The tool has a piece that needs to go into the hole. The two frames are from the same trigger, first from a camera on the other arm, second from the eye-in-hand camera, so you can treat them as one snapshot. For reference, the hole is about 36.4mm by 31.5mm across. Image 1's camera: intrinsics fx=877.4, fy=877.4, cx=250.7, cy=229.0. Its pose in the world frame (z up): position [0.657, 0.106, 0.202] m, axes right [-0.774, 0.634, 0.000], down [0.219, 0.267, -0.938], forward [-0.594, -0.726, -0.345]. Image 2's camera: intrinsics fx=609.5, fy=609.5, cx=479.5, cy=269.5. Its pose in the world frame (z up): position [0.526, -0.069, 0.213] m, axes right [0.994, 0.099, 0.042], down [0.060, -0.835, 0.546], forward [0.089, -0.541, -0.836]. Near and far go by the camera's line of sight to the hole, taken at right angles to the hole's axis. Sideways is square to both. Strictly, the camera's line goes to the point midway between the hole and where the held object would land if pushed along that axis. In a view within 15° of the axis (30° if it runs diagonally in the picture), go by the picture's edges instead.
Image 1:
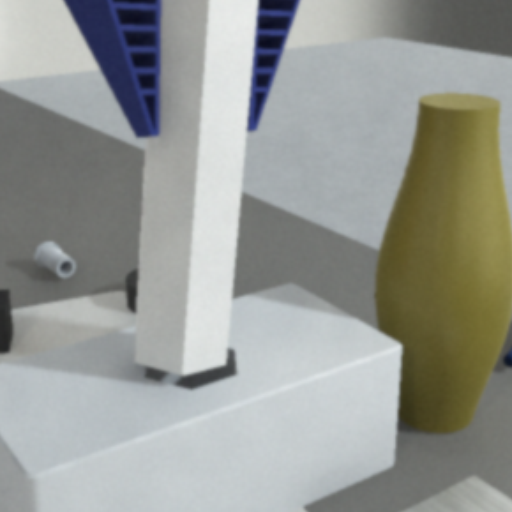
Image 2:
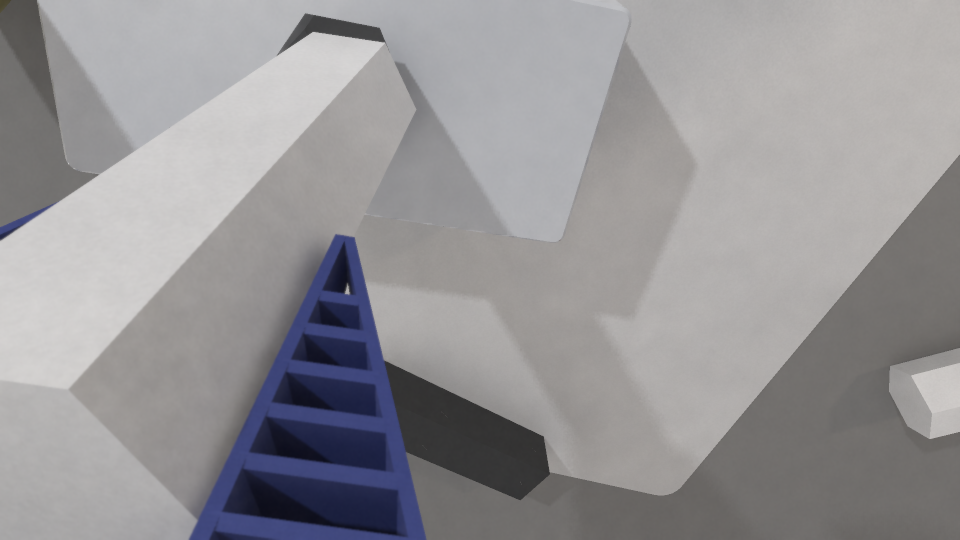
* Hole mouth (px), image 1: (191, 363)
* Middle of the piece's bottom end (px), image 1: (179, 352)
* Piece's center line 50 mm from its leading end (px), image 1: (189, 215)
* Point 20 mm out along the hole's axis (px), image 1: (189, 311)
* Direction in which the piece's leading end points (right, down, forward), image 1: [-0.09, 0.95, 0.29]
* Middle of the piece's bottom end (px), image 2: (348, 99)
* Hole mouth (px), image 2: (338, 83)
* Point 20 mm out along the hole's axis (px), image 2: (325, 108)
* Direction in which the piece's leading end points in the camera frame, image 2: [0.06, -0.53, 0.85]
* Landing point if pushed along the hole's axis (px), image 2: (350, 94)
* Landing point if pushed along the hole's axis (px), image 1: (179, 363)
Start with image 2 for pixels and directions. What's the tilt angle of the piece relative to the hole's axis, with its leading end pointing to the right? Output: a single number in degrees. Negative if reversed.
6
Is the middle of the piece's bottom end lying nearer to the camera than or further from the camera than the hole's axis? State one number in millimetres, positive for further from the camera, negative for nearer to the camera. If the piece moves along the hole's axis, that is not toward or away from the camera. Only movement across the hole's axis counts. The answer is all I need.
1.0
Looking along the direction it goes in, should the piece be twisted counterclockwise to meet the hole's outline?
No.
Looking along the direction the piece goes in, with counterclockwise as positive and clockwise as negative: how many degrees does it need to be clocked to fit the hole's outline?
-4°
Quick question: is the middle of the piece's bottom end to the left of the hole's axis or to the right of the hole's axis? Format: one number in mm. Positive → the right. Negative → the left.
3.9
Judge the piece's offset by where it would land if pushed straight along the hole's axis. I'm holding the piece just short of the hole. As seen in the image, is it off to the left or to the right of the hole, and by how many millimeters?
To the right, 3.9 mm
